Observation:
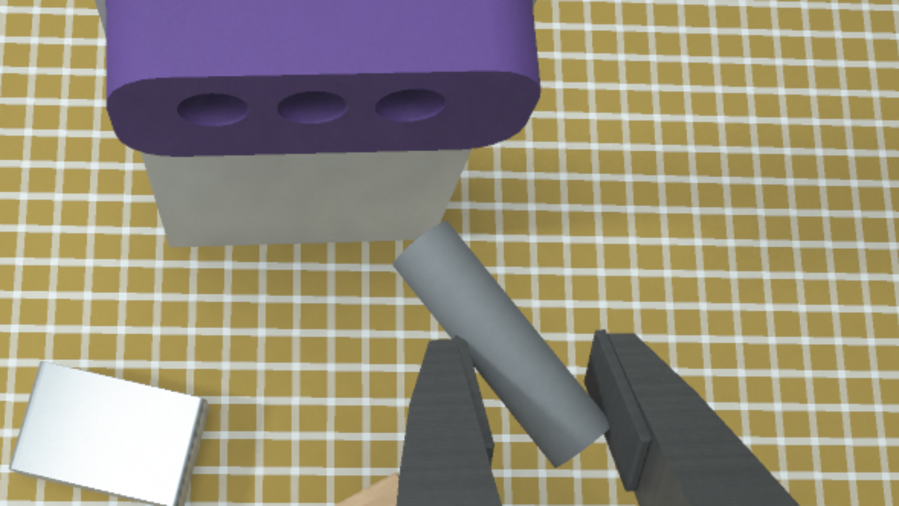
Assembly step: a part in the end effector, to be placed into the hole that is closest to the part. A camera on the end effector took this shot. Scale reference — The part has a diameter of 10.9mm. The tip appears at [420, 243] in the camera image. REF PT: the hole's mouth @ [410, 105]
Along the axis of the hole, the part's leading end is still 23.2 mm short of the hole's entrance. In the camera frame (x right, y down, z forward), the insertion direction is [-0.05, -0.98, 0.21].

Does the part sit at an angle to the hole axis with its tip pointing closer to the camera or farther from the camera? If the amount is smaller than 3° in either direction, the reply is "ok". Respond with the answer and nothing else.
Closer
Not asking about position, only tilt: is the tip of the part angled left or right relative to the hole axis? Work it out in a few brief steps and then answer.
Tip at [420, 243]
30 mm back along its center line: [542, 395]
If it were straight, that would be at [433, 434]
The difference has a component of 113.0 px right
At about 6.7 px/mm, that's 113.0 / 6.7 = 16.9 mm
Its rear end leans asin(16.9 / 30) = 34° that way, so its tip points left
Answer: Left
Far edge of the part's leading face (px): [418, 251]
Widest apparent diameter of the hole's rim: 71 px
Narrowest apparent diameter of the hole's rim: 32 px
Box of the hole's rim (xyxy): [375, 89, 446, 121]
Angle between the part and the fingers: 50°
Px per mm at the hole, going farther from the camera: 2.8
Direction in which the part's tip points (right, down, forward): [-0.61, -0.78, 0.12]
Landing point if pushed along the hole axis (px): [410, 105]
